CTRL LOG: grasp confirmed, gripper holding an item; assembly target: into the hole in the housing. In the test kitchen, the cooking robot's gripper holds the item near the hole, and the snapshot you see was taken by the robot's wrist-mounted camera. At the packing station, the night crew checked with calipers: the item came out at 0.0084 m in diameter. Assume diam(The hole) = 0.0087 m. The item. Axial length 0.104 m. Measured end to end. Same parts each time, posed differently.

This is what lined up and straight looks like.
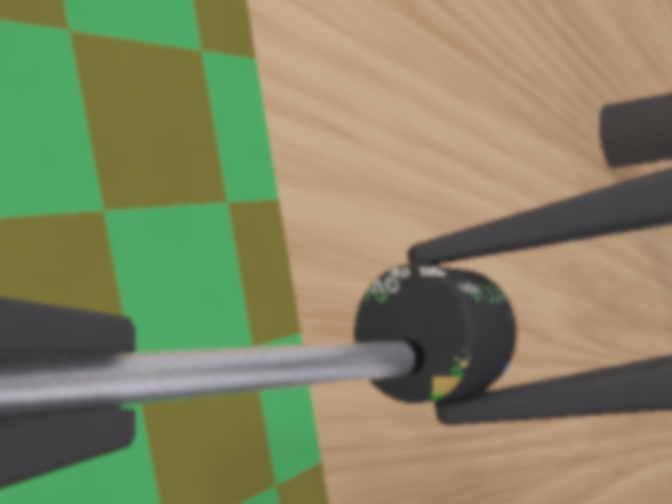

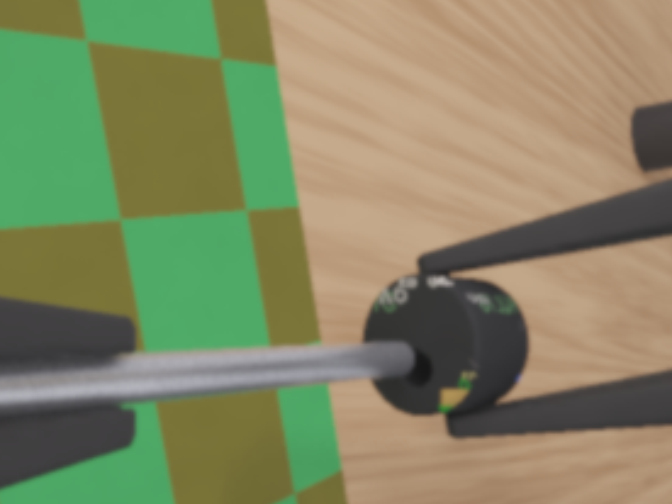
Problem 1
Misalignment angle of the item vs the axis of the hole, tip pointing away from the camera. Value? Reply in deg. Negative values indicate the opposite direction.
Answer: 2.6
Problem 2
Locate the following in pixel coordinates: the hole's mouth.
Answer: (415, 369)
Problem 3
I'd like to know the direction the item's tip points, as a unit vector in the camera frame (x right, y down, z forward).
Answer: [0.46, -0.01, 0.89]
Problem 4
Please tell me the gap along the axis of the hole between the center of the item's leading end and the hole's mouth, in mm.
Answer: 1.6 mm

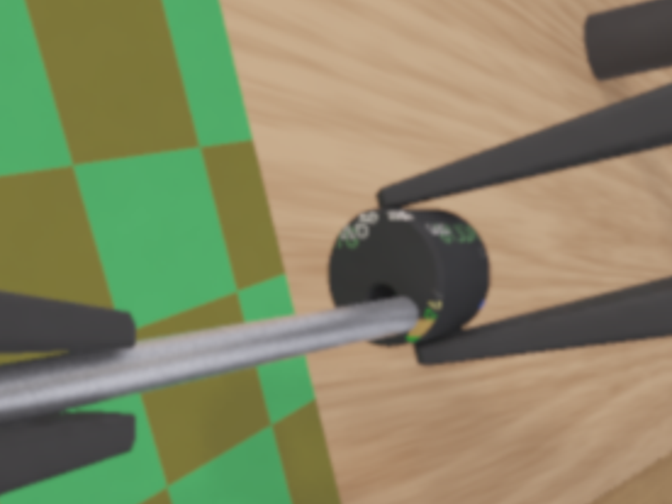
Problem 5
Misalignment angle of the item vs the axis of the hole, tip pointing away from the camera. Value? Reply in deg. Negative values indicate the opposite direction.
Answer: -0.8
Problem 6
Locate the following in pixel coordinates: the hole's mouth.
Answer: (381, 302)
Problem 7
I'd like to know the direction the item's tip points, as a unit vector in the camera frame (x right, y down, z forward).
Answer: [0.47, -0.12, 0.87]
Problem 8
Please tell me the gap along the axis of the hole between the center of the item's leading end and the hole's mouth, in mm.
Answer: 3.5 mm

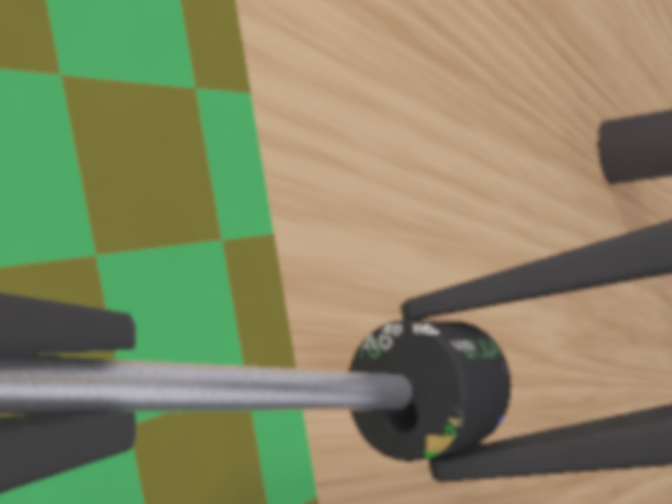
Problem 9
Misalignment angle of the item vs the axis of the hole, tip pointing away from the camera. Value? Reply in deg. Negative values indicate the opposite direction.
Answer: 1.3
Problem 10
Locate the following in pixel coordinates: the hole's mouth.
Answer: (400, 415)
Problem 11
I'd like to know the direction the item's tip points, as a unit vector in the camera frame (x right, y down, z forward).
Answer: [0.45, 0.08, 0.89]
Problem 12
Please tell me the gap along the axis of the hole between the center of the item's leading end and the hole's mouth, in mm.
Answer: 1.5 mm

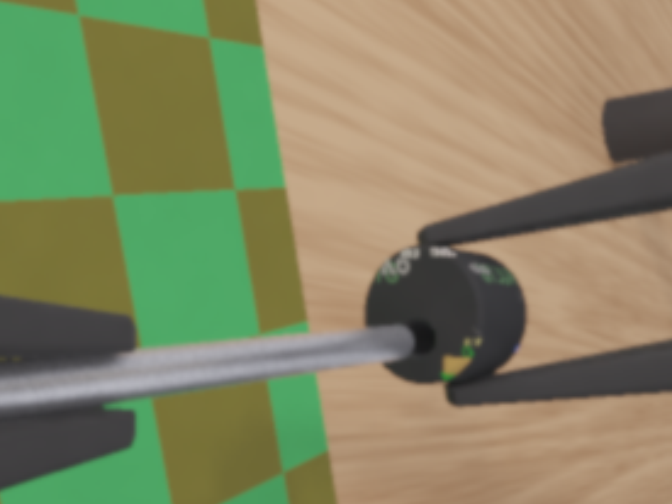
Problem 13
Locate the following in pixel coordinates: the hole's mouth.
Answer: (418, 338)
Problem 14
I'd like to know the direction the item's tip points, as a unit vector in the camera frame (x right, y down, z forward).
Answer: [0.46, -0.05, 0.89]
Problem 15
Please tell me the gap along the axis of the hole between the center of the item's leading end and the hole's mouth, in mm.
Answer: 5.5 mm

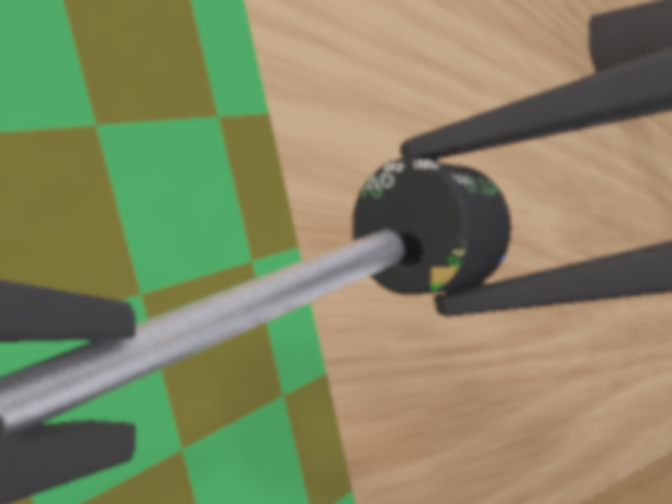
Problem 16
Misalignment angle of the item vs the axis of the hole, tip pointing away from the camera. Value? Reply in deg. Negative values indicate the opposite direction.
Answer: 0.6
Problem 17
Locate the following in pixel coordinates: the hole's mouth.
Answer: (405, 251)
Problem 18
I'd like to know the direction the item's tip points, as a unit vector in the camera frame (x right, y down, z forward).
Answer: [0.43, -0.30, 0.85]
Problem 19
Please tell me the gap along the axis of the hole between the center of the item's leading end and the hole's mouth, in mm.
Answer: 11.5 mm

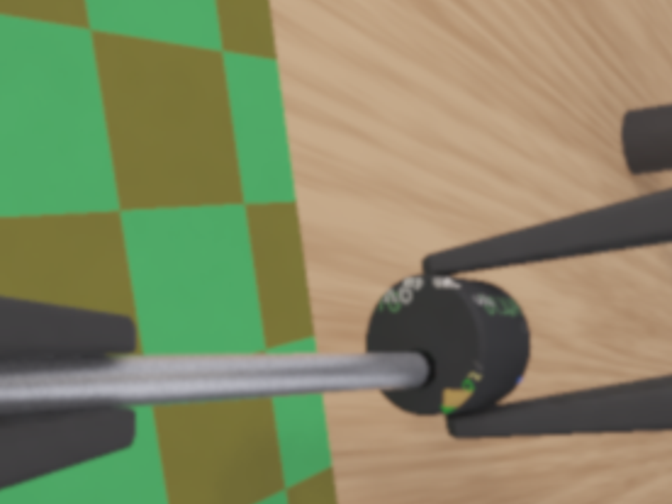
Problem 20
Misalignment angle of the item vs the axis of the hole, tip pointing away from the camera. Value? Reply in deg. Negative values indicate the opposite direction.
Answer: -1.5
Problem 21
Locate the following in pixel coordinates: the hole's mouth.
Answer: (419, 369)
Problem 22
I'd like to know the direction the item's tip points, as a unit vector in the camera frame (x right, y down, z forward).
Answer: [0.50, 0.02, 0.87]
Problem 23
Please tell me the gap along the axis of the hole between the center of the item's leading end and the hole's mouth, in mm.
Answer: 2.8 mm

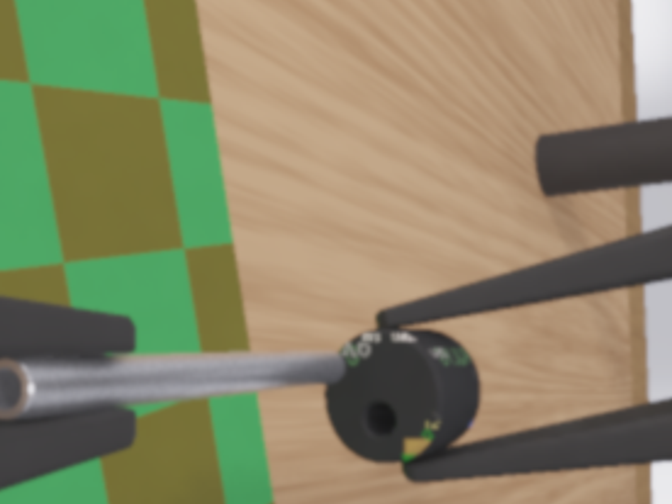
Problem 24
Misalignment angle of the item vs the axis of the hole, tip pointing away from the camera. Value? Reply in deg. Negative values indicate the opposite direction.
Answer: 8.5
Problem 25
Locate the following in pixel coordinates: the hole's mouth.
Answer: (379, 420)
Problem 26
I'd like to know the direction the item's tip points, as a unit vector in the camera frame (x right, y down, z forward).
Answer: [0.24, 0.02, 0.97]
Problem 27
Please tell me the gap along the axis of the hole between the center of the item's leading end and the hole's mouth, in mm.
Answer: 8.9 mm
